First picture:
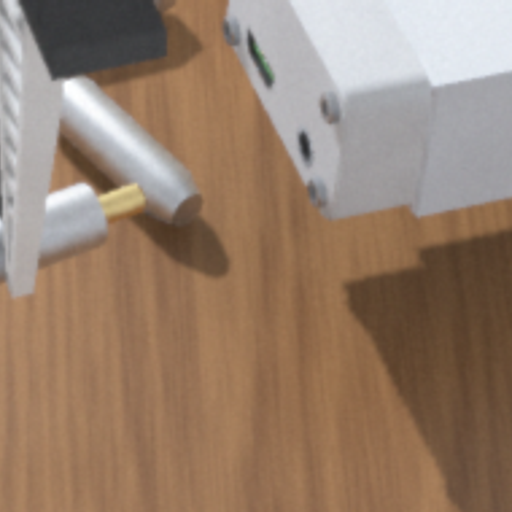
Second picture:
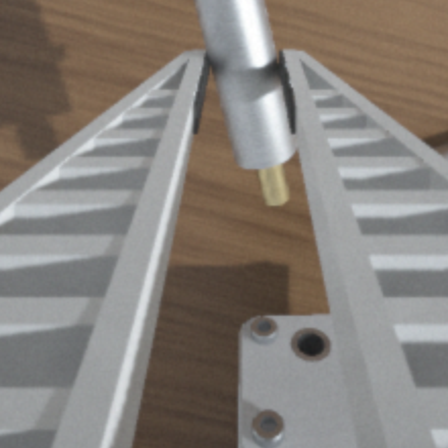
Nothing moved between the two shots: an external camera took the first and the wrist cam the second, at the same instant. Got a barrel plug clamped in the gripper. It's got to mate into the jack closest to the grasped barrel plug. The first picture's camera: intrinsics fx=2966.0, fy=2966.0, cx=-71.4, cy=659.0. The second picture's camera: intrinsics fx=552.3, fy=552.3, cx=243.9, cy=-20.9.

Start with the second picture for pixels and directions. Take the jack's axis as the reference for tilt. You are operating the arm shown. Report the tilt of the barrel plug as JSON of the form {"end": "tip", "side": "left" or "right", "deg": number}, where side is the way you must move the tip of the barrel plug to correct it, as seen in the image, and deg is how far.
{"end": "tip", "side": "left", "deg": 11}
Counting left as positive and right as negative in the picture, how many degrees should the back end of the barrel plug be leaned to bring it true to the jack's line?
-11°
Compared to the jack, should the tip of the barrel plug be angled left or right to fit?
Left.
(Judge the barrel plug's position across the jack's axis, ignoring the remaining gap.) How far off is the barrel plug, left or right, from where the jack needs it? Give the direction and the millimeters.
7 mm left
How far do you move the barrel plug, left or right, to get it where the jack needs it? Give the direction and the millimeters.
7 mm right
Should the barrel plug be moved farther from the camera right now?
Yes
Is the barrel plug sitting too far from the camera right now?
No
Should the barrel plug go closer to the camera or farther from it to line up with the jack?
Farther
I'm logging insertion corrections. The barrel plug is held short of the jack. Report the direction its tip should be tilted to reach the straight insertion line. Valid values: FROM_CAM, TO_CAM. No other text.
TO_CAM
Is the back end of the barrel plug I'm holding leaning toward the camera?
Yes.
